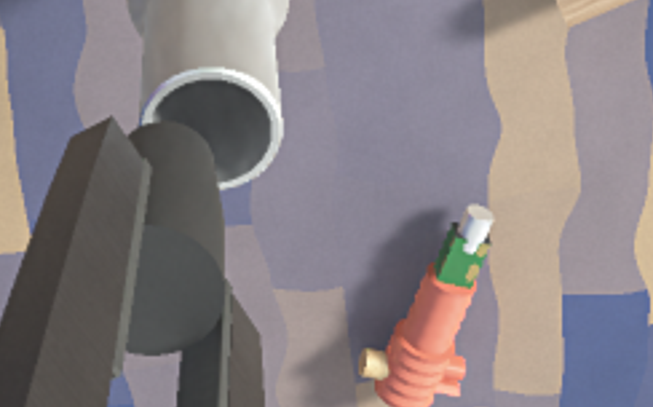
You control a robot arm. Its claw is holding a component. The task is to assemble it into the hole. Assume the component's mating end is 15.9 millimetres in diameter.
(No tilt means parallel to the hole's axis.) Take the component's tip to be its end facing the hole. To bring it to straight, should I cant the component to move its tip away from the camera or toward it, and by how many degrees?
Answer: Tip toward the camera, 5°

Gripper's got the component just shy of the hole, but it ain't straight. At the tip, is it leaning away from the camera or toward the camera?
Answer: Away

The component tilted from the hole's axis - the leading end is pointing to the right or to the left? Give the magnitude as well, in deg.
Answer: 3 deg right

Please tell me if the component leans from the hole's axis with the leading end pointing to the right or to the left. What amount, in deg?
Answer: 3 deg right

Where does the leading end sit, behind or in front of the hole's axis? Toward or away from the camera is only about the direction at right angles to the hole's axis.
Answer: in front

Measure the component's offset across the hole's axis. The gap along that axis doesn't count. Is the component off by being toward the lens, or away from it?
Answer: Toward the lens, 0.8 mm.

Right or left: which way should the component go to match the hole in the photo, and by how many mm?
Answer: Right, 5.9 mm

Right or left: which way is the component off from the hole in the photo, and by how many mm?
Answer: Left, 5.9 mm

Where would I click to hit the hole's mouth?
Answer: (210, 132)

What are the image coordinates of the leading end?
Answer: (164, 165)

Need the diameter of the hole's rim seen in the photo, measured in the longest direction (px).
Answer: 123

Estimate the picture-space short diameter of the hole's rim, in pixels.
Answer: 104

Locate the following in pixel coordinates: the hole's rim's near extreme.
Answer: (211, 78)

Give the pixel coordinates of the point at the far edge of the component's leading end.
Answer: (164, 208)

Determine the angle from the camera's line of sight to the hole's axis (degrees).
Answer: 32

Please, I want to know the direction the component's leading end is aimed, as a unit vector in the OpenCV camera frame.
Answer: [0.02, -0.42, 0.91]

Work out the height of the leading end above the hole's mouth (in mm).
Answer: 9.3

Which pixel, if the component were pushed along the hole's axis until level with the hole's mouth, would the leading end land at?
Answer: (165, 126)
